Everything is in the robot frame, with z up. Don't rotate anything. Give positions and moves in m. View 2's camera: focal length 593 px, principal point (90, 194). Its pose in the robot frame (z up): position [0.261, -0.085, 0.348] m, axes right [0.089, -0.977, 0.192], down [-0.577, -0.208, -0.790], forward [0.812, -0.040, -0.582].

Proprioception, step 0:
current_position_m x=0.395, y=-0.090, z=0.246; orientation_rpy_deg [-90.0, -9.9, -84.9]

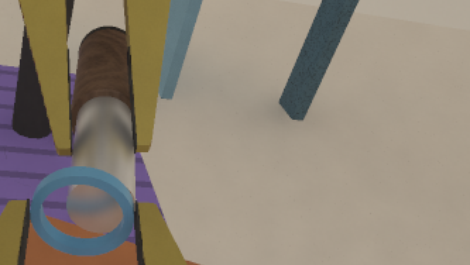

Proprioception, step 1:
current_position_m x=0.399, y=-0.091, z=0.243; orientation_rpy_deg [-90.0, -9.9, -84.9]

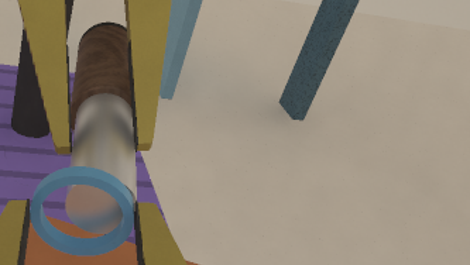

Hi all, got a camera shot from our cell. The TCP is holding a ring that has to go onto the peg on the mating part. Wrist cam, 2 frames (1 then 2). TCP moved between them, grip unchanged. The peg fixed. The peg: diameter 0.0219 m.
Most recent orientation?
[-90.0, -9.9, -84.9]
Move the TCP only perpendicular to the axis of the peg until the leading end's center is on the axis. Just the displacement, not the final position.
x=0.000, y=-0.006, z=-0.001
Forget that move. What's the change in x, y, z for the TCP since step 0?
x=0.004, y=-0.001, z=-0.003
